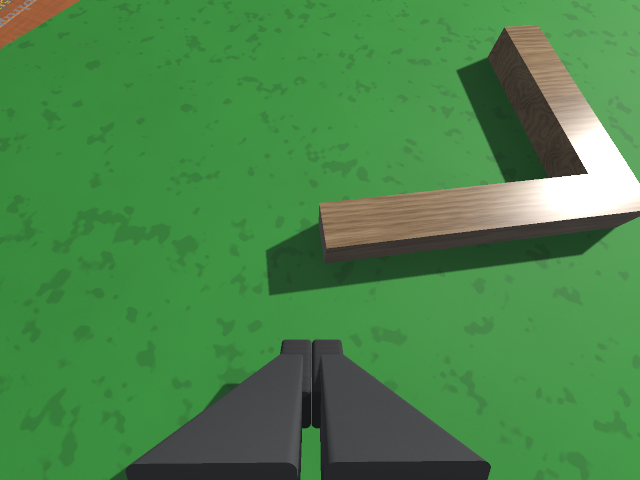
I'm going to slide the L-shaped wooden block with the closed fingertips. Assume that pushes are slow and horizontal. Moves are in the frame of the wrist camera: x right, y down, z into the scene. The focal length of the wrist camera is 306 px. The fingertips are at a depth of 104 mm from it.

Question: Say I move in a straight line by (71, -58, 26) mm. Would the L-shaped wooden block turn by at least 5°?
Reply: Yes.
